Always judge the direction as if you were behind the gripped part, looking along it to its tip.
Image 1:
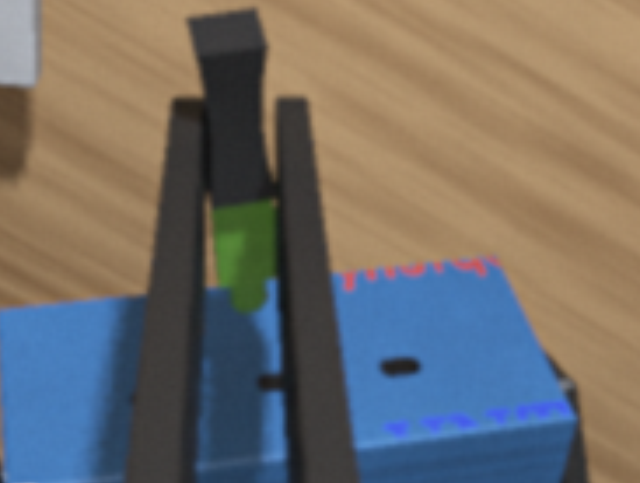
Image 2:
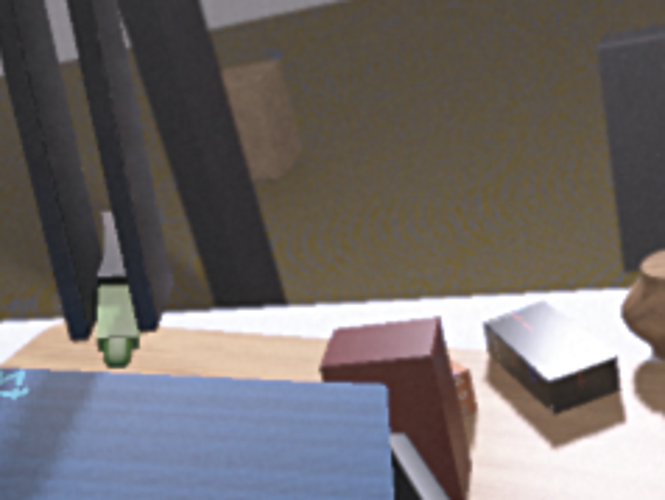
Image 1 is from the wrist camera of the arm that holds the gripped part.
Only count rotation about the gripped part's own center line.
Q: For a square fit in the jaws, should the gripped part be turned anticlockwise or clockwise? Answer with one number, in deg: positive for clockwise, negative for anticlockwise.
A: 9
